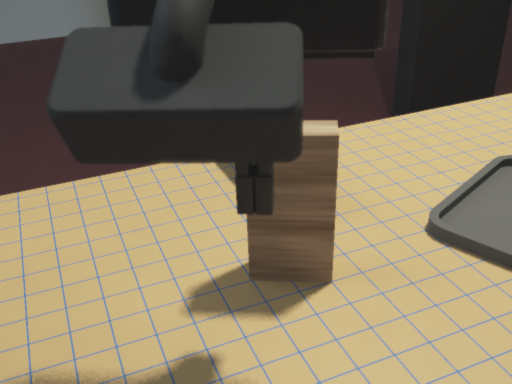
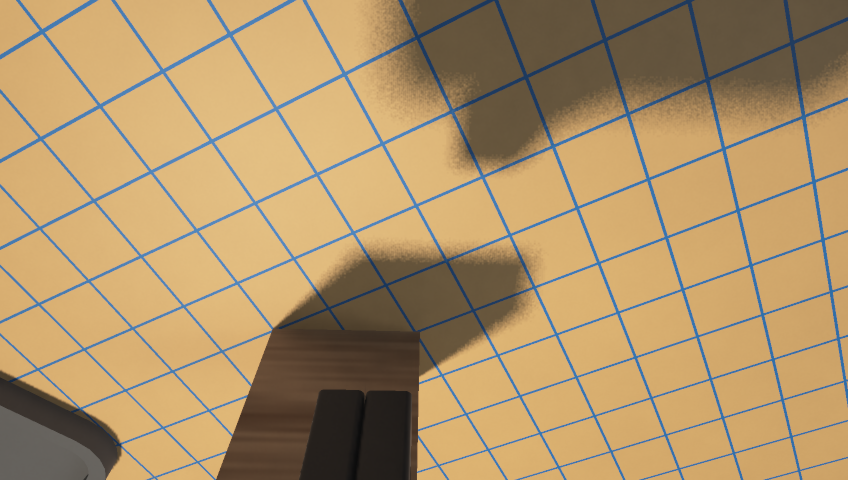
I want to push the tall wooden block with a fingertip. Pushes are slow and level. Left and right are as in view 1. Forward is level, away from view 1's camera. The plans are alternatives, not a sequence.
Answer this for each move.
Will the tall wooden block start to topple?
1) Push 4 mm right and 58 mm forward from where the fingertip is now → Yes.
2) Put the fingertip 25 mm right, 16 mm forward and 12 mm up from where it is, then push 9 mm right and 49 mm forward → Yes.
